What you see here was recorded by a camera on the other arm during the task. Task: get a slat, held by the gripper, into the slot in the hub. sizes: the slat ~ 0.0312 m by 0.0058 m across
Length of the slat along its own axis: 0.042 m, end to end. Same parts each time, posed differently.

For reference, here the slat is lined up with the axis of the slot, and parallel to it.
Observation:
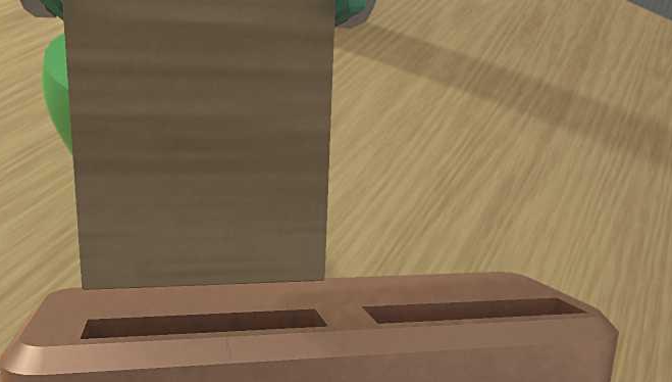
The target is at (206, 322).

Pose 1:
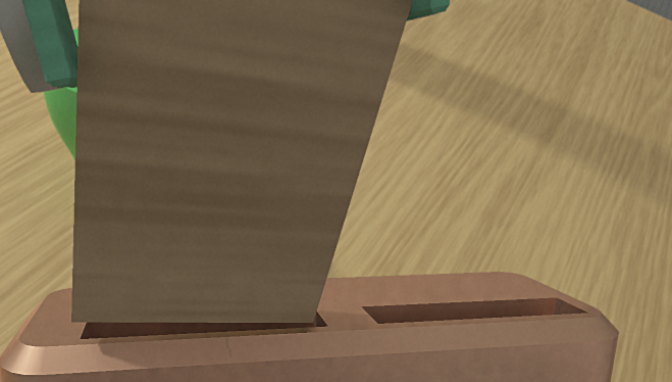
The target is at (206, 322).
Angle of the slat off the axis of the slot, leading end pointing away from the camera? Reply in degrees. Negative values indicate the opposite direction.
18.5
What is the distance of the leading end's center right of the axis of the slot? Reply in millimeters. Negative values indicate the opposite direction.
-1.3
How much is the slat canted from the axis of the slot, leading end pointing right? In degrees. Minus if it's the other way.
-8.5
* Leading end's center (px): (196, 309)
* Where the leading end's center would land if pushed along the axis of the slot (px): (197, 327)

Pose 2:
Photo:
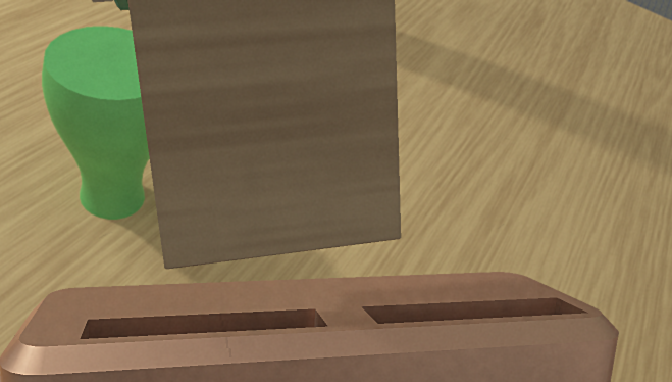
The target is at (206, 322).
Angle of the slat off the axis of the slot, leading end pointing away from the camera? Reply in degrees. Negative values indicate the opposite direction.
0.7
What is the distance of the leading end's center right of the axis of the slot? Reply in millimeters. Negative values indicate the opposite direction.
10.2
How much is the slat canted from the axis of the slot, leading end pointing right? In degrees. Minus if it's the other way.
5.7
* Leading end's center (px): (281, 248)
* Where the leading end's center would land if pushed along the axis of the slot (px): (280, 320)

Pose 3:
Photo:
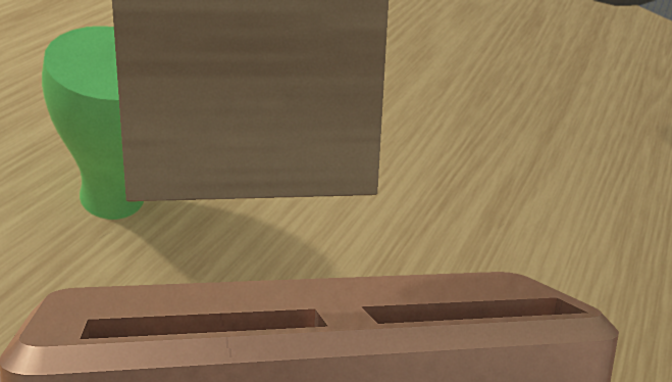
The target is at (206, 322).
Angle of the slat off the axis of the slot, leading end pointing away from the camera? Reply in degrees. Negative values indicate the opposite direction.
2.8
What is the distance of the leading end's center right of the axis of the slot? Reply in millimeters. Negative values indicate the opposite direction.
6.1
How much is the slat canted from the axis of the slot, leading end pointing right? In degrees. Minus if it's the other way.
0.9
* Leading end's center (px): (252, 194)
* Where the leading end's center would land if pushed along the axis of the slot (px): (251, 324)

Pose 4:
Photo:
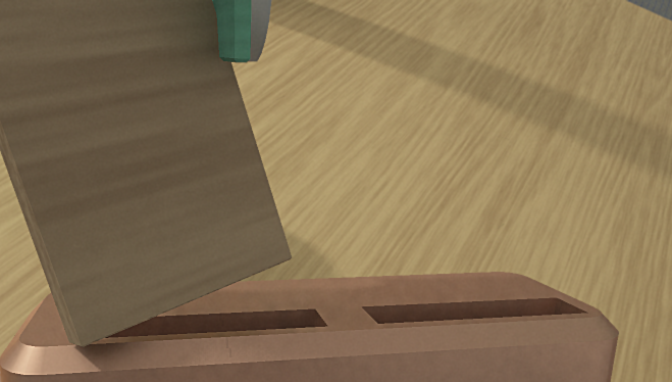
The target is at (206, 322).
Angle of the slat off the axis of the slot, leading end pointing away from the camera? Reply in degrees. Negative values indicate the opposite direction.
-9.2
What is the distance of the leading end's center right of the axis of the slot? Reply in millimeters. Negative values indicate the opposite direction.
-2.2
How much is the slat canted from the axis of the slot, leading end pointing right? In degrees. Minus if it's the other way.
17.1
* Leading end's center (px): (189, 298)
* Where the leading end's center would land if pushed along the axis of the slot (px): (190, 326)

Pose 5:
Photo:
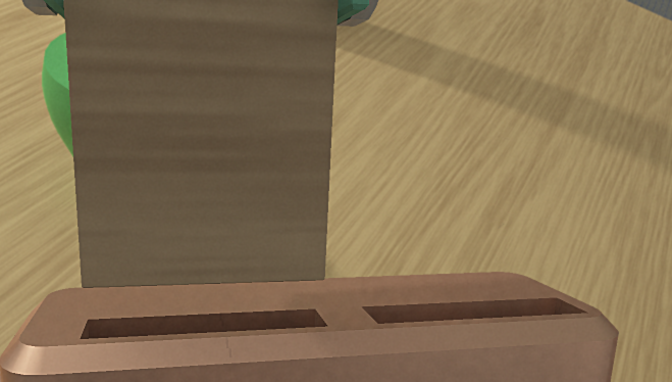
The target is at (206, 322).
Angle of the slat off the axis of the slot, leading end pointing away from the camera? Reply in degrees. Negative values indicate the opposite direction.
0.5
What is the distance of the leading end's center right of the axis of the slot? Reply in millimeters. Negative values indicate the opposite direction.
0.0
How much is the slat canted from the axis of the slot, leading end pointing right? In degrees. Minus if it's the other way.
-0.4
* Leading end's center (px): (206, 277)
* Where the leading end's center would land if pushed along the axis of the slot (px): (206, 323)

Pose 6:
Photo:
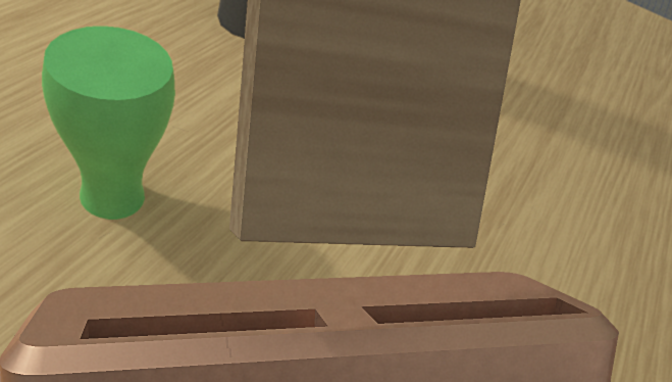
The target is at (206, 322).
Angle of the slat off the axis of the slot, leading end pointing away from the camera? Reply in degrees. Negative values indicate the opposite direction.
-0.6
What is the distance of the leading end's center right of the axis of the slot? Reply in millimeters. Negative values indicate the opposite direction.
19.2
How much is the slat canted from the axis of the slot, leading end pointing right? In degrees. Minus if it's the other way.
-4.6
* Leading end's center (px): (355, 239)
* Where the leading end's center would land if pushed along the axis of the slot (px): (350, 333)

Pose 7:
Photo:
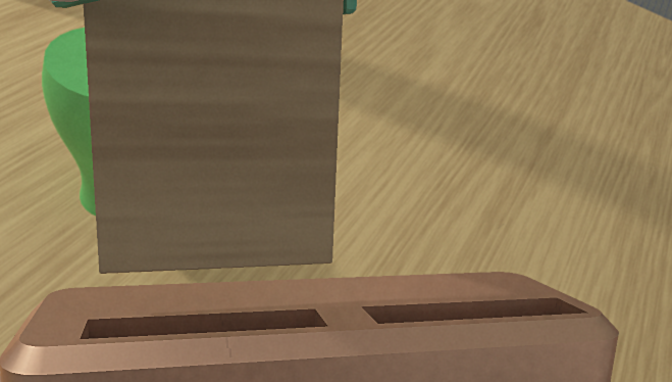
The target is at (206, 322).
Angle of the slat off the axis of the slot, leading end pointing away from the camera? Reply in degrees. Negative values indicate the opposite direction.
0.0
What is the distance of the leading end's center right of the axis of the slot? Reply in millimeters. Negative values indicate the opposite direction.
1.6
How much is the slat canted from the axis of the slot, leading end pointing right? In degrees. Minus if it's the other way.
0.0
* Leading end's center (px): (217, 263)
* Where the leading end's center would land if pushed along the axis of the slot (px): (218, 315)
